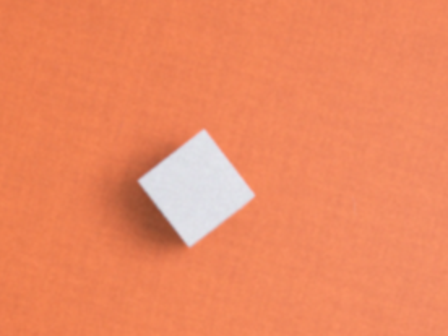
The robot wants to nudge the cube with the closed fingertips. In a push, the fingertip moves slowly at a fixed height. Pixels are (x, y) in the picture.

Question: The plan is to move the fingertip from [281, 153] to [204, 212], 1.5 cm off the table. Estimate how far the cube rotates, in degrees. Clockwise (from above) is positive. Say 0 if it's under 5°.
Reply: 56
